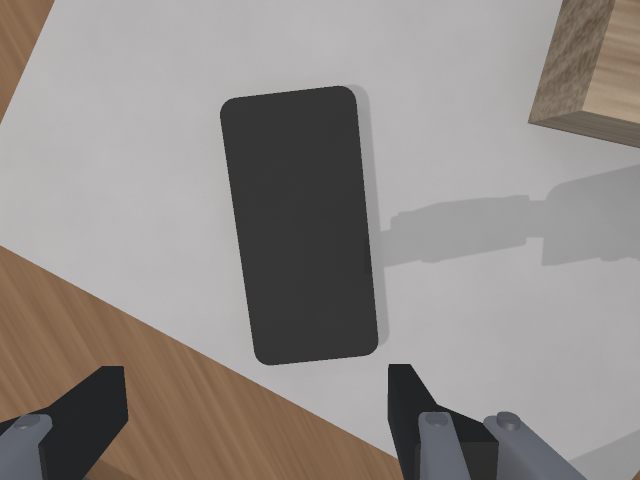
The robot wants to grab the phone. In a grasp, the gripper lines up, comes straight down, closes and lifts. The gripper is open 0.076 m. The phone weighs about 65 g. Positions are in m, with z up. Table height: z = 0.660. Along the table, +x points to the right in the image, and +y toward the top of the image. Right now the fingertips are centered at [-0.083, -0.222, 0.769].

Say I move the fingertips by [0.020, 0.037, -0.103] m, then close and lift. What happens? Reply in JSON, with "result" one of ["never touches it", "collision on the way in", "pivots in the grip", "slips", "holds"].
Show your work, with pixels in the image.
Open fingertips: [250, 223] and [396, 222]
Their height above the table: 0.006 m
Way in: a finger hits the phone at [249, 208].
Answer: {"result": "collision on the way in"}
